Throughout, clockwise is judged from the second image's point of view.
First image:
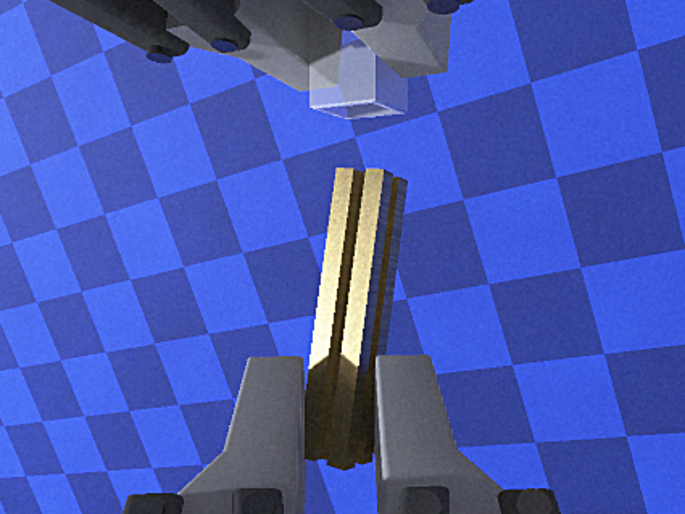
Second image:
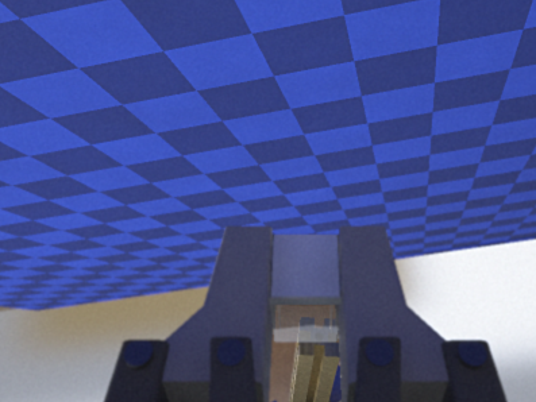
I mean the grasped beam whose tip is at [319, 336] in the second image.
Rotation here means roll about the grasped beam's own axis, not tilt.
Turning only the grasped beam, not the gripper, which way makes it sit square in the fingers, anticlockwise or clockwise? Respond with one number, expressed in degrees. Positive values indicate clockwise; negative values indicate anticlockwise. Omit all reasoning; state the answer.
-31
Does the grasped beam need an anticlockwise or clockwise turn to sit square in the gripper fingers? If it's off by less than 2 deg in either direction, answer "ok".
Anticlockwise
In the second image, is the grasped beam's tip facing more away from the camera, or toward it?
Toward
